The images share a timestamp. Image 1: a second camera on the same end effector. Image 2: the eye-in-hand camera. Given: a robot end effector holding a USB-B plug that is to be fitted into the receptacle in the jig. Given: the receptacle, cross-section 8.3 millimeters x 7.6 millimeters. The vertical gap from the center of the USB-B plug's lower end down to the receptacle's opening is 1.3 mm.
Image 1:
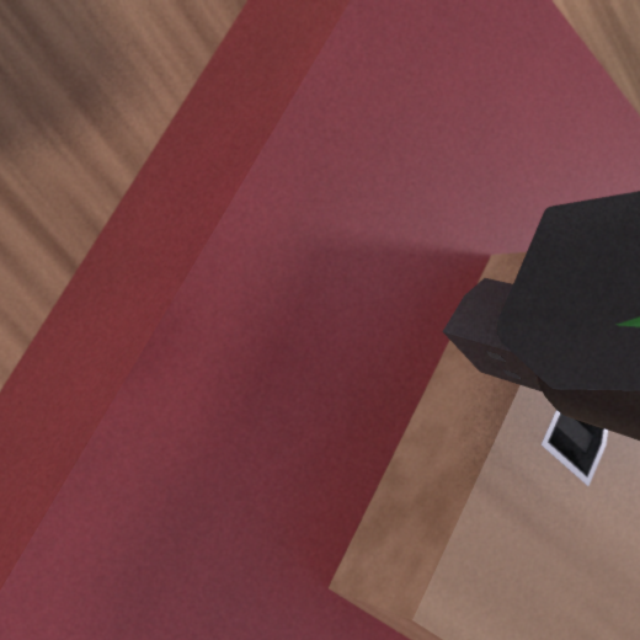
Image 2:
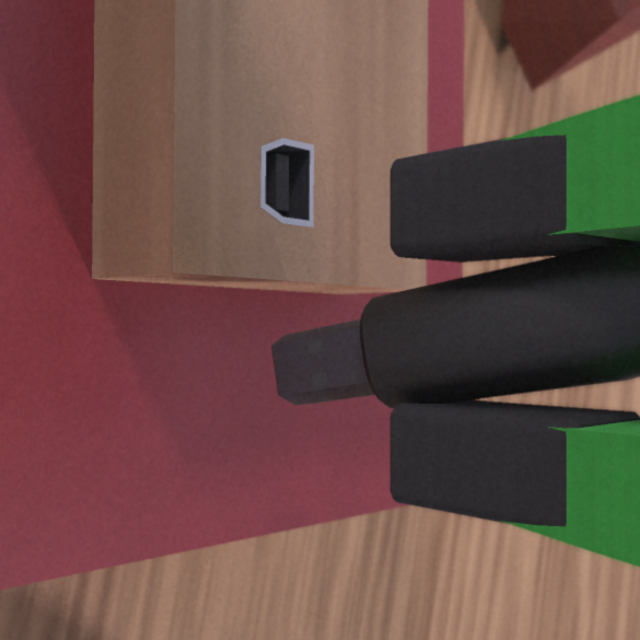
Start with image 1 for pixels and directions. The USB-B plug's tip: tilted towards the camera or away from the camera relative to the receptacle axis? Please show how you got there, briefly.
If it were straight, the USB-B plug would be seen about 45° from end-on
It's seen about 51° from end-on
Its rear end leans 51 - 45 = 6° away from the camera, so its tip points towards the camera
Answer: Towards
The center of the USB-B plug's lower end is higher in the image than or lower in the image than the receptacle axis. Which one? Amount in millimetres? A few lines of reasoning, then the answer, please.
Tip at [477, 322], receptacle at [580, 431]
Gap along the axis ≈ 1.3 mm
Pushed straight in, it lands at [468, 322]
Its miss has a component of 101.7 px up in the image
Scale that way ≈ 9.26 px/mm
Offset = 101.7 / 9.26 = 11.0 mm
Answer: 11.0 mm higher
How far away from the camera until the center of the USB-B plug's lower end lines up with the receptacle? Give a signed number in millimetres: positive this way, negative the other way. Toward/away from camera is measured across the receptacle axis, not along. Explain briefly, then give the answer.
Image 1: tip at [477, 322], receptacle at [580, 431]
Image 2: tip at [291, 370], receptacle at [287, 181]
Let g be the gap along the axis, d the offset away from image 1's camera, and s the offset downward in image 1
s ≈ -11.0 mm
In image 1 it looks -11.0 mm out along the axis: 0.78 g + 0.62 d + 0.04 s = -11.0
In image 2 it looks 20.9 mm across the axis (down is positive): -0.96 d - 0.27 s = 20.9
Solving: g = 1.3 mm, d = -18.7 mm
Answer: 18.7
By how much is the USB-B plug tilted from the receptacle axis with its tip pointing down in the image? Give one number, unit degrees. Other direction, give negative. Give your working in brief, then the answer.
Tip at [477, 322]
10 mm back along its center line: [558, 343]
If it were straight, that would be at [555, 321]
The difference has a component of 21.3 px down in the image
At about 10.73 px/mm, that's 21.3 / 10.73 = 2.0 mm
Its rear end leans asin(2.0 / 10) = 12° that way, so its tip points up in the image
Answer: -12
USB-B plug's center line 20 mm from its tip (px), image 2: [463, 340]
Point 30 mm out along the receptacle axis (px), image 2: [548, 135]
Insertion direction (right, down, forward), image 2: [-0.63, 0.00, 0.77]
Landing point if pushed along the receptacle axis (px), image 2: [283, 369]
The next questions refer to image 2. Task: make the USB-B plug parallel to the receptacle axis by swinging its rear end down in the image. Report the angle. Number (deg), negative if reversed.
10
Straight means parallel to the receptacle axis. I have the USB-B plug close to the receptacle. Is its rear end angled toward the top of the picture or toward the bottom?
Top
